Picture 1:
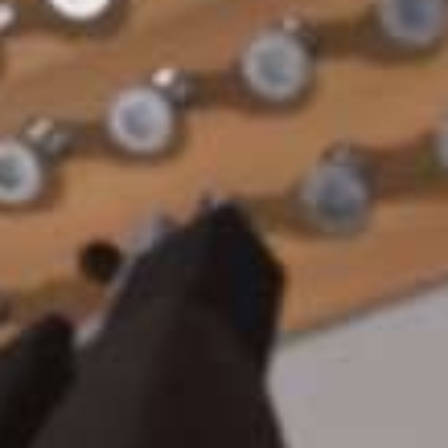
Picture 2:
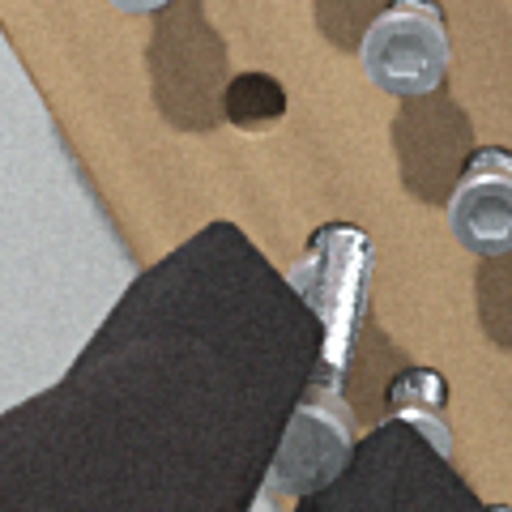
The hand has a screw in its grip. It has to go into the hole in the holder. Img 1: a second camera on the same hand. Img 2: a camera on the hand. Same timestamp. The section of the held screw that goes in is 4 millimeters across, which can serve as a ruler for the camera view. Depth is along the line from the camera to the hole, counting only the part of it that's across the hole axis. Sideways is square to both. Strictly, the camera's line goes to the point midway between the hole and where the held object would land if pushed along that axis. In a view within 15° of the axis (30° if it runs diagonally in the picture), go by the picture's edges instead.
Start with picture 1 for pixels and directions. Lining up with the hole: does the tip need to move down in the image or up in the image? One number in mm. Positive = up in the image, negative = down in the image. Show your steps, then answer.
Tip at [159, 231], hole at [102, 264]
Gap along the axis ≈ 10.5 mm
Pushed straight in, it lands at [186, 196]
Its miss has a component of 70.2 px up in the image
Scale that way ≈ 9.62 px/mm
Offset = 70.2 / 9.62 = 7.3 mm
=> -7.3
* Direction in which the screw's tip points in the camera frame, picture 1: [-0.05, -0.20, 0.98]
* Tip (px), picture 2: [348, 253]
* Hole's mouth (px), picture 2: [253, 104]
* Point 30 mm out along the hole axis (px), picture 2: [179, 234]
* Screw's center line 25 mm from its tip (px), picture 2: [298, 448]
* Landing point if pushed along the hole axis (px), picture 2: [360, 207]
